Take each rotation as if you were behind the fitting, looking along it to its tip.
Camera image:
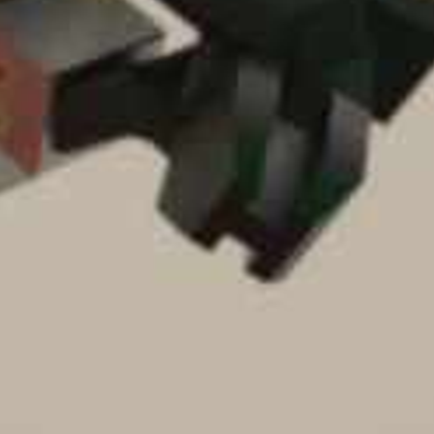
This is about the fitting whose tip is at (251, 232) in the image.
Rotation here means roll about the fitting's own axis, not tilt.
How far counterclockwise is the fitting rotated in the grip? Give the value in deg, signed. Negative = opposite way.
20
